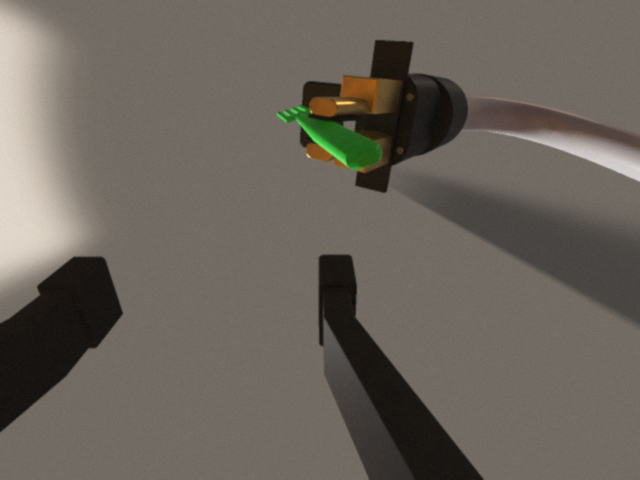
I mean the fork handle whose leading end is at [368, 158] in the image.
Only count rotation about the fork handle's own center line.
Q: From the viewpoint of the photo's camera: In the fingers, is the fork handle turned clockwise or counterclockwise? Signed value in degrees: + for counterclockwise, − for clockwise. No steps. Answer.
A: 20
